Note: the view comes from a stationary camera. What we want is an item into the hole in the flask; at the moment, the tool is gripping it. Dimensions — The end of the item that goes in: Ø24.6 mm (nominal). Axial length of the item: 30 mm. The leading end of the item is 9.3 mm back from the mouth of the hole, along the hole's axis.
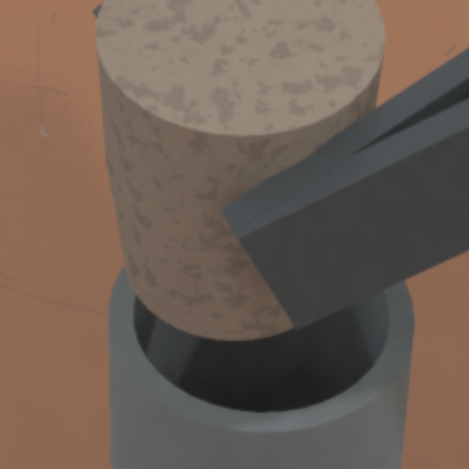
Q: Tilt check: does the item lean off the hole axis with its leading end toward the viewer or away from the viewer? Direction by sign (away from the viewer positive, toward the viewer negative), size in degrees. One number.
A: 1

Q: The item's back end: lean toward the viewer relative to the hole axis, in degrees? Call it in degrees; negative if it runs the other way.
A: 1

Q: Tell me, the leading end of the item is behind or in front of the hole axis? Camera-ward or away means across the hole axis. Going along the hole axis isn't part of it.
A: In front

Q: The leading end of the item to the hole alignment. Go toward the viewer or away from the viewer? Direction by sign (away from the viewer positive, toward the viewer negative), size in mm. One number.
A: 1

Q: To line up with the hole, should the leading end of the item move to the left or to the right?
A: Right
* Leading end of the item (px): (232, 259)
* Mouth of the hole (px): (261, 314)
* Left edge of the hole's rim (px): (133, 310)
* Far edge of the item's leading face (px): (235, 181)
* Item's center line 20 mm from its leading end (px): (237, 114)
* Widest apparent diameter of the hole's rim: 256 px
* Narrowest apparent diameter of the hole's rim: 188 px
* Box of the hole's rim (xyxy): [133, 223, 389, 411]
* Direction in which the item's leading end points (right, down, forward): [0.02, 0.68, 0.73]
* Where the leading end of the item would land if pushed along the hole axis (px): (230, 323)
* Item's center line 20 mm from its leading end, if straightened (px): (236, 111)
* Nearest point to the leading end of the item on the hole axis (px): (263, 250)
